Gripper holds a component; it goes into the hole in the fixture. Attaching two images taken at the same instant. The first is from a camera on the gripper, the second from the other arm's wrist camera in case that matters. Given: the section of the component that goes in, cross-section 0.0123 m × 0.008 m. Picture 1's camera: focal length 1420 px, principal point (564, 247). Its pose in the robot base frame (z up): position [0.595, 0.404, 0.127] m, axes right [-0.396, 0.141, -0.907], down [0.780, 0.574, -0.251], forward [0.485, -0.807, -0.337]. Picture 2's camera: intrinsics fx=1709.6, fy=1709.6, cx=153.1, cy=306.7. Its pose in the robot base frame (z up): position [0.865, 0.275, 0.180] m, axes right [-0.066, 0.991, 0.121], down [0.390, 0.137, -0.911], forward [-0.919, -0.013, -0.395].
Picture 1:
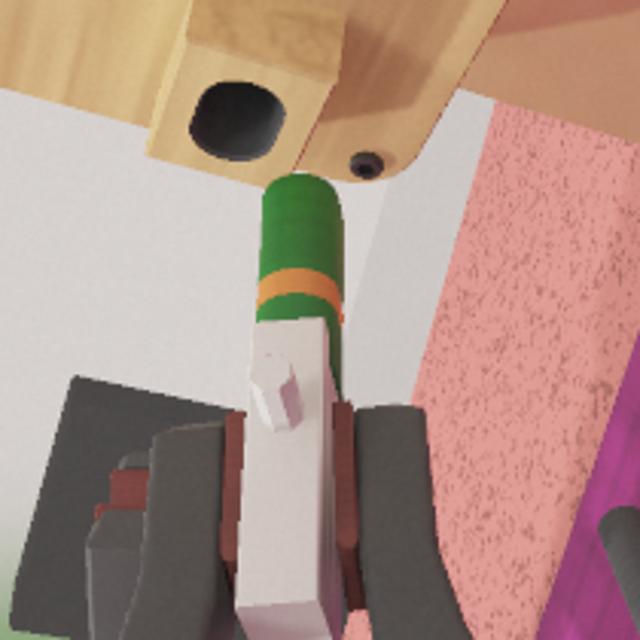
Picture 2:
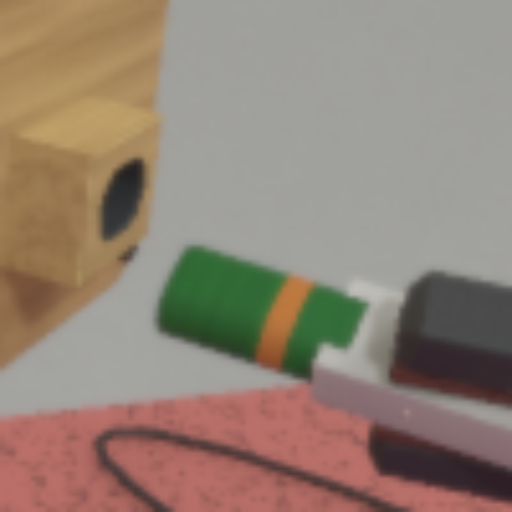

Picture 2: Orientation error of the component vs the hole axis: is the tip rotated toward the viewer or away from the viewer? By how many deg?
4° toward
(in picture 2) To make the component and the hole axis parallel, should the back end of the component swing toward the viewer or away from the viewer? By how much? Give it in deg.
4° toward
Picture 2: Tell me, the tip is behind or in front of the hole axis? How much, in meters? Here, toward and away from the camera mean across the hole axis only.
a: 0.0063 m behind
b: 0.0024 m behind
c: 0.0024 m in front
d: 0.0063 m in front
b
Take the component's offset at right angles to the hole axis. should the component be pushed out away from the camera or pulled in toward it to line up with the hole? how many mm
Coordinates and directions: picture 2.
pulled in toward the camera, 2.4 mm
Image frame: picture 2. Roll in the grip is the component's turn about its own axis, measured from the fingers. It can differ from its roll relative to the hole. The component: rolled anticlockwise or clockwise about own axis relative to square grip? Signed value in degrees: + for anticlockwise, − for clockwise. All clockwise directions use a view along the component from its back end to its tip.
3
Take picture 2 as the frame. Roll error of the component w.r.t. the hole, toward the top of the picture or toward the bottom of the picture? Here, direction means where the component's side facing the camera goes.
down
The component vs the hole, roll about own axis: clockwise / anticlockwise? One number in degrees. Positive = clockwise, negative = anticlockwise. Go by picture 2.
-25
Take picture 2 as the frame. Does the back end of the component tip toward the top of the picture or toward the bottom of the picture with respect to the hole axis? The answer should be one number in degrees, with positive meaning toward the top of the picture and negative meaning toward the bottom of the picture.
-3
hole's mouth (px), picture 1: (237, 122)
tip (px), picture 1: (304, 208)
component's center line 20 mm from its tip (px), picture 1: (299, 363)
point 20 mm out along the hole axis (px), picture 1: (210, 271)
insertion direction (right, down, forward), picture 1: [0.00, -0.80, 0.60]
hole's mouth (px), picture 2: (122, 199)
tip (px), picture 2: (174, 287)
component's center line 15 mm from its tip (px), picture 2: (292, 326)
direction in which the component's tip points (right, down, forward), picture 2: [-0.92, -0.30, 0.24]
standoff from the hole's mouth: 0.0083 m
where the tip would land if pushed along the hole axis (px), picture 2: (111, 269)
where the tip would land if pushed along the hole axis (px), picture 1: (312, 150)
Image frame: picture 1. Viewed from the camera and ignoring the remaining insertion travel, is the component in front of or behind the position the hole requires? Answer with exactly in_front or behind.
behind
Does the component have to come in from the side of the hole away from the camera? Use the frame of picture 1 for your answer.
Yes
